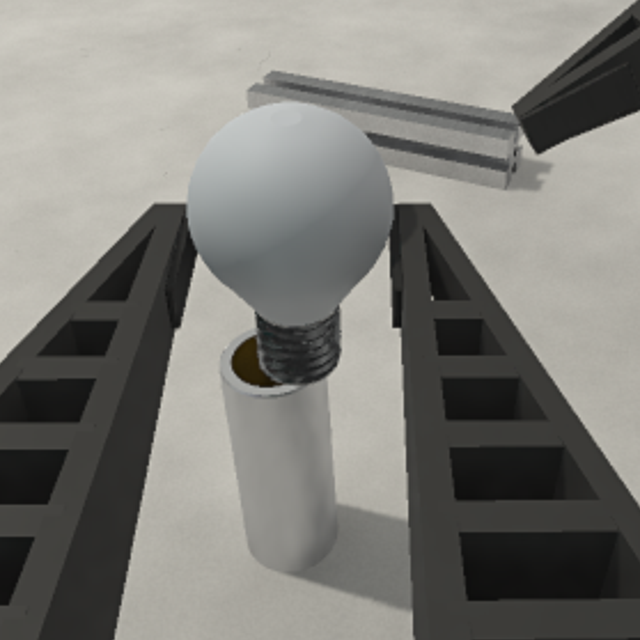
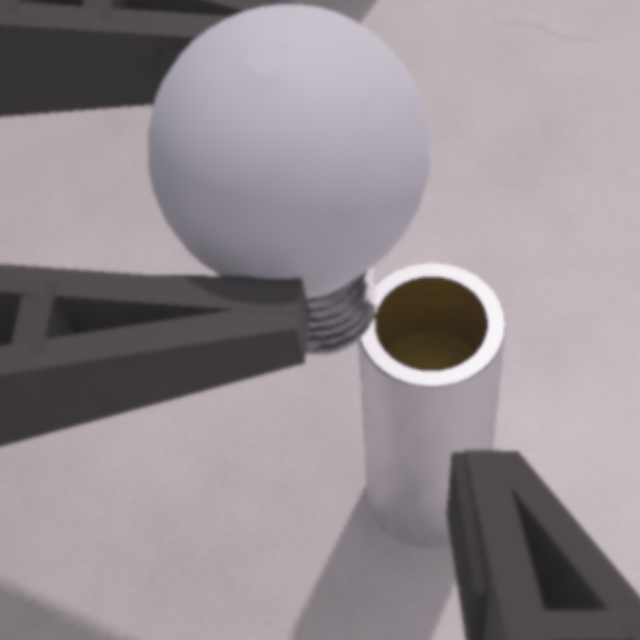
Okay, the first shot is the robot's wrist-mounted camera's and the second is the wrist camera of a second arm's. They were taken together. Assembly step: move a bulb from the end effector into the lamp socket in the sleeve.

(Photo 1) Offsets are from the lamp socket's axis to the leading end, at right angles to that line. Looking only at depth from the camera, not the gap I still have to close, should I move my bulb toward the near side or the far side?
Toward the far side.

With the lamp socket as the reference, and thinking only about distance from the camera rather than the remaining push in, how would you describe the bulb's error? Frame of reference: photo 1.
Closer to the camera than the target

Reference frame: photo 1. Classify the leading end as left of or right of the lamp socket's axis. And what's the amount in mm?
right, 5 mm

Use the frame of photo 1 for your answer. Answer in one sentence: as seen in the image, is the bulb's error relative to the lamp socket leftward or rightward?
Its error is rightward.

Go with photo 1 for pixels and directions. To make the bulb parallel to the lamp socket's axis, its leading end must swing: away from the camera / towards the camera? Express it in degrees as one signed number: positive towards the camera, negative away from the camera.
3.5

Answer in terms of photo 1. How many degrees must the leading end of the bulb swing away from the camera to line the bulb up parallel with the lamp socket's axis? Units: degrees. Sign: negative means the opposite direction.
-3.5
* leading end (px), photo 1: (300, 357)
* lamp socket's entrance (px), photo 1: (272, 358)
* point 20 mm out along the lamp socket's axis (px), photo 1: (262, 273)
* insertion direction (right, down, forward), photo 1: [0.02, 0.84, 0.55]
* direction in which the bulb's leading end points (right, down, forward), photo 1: [-0.02, 0.80, 0.60]
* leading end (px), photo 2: (322, 310)
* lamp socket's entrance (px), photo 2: (431, 322)
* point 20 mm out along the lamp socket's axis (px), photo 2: (433, 233)
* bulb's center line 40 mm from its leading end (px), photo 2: (278, 100)
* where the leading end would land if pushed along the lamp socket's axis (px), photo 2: (327, 361)
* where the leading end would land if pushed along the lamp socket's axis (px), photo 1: (305, 409)

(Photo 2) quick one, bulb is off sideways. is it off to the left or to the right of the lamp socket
to the left

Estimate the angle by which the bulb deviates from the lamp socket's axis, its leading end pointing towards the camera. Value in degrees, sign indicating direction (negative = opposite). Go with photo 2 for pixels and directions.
-1.4
